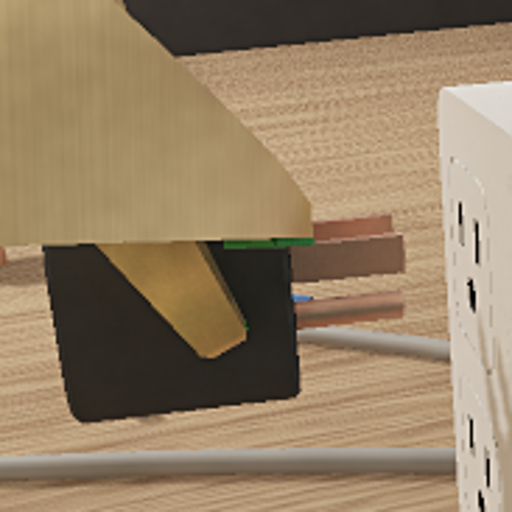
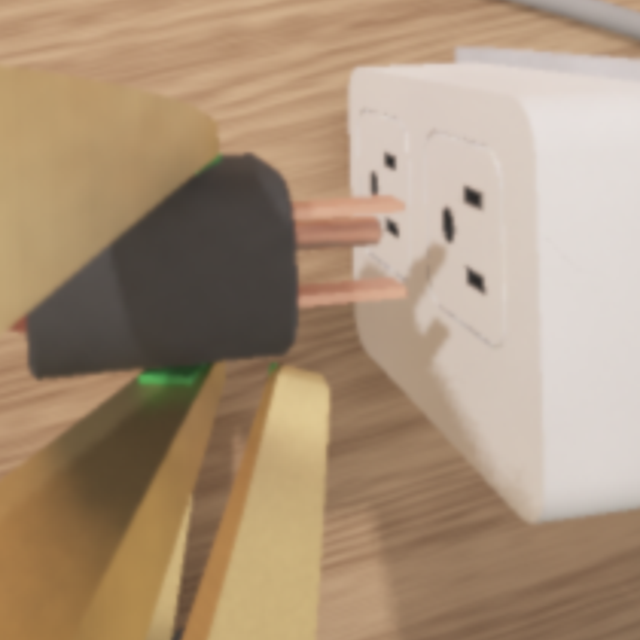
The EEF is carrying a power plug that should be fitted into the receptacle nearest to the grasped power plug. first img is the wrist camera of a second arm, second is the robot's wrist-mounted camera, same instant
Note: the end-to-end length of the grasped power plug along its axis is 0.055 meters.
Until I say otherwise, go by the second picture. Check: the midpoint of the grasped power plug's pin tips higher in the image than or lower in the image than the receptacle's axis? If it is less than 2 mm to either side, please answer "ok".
ok
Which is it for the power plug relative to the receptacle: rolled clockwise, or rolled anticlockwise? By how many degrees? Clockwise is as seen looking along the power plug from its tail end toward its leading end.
0 deg
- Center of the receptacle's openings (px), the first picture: [470, 262]
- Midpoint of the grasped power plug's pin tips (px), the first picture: [401, 270]
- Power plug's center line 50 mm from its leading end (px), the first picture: [97, 303]
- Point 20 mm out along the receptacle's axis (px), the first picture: [352, 274]
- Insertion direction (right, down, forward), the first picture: [0.99, -0.11, 0.11]
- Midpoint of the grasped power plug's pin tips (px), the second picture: [389, 237]
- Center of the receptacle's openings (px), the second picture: [461, 232]
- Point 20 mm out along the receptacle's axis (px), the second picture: [339, 242]
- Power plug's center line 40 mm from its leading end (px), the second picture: [131, 258]
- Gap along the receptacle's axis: 11.8 mm
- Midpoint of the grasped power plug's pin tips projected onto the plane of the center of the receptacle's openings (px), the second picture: [461, 232]
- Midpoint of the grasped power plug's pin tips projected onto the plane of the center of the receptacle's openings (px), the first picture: [470, 263]
